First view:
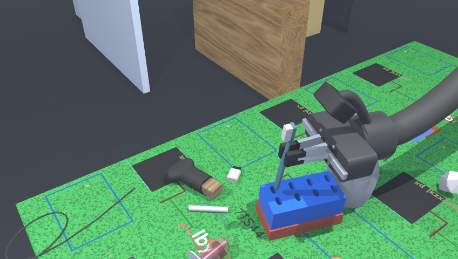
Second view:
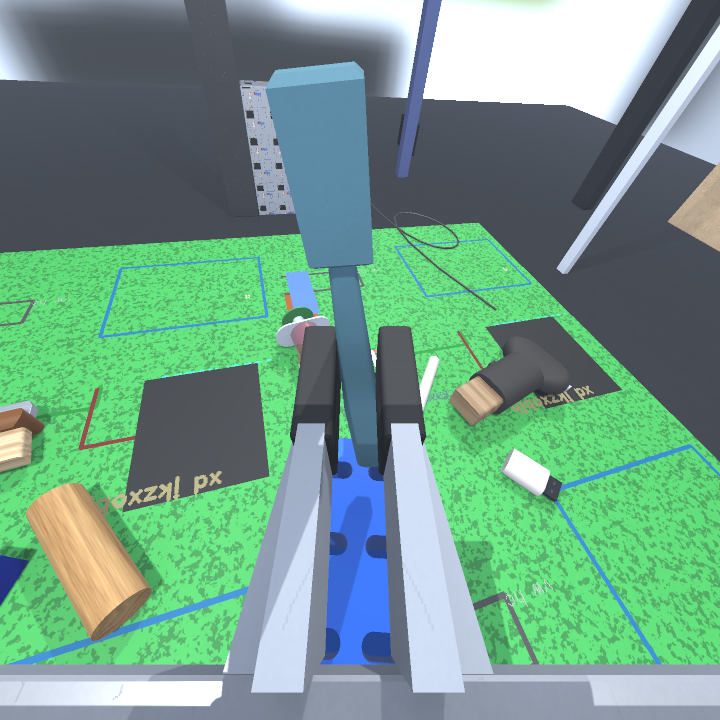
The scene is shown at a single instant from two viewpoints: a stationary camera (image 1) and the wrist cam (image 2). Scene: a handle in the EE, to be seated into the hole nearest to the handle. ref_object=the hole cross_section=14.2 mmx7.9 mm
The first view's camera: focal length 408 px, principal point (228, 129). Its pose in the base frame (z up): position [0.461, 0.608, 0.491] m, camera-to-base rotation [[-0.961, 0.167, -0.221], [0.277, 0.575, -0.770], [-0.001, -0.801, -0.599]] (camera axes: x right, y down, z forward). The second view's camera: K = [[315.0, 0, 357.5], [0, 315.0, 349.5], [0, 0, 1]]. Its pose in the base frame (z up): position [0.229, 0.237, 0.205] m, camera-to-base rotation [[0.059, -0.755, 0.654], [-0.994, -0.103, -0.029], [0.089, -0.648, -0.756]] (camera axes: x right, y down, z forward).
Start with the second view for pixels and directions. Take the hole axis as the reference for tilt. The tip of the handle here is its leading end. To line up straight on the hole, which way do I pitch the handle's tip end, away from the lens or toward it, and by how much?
Toward the lens, 3°

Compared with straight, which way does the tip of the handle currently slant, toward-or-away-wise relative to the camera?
Away from the camera

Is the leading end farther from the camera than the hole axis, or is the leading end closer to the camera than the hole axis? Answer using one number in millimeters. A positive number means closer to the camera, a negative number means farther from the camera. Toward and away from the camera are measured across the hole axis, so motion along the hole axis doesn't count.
1.3

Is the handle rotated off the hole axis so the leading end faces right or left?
right

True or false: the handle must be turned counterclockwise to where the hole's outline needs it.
False

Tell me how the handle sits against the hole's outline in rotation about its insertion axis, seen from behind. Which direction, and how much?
Counterclockwise, 4 degrees
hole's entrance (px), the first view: (273, 189)
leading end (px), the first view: (275, 188)
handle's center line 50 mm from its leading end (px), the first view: (282, 166)
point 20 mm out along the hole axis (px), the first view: (274, 180)
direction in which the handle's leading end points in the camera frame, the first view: [-0.09, 0.70, 0.71]
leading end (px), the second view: (370, 463)
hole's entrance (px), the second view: (383, 472)
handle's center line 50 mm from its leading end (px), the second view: (362, 408)
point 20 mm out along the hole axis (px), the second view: (387, 454)
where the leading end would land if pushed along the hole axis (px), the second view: (369, 472)
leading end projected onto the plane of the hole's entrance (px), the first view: (275, 193)
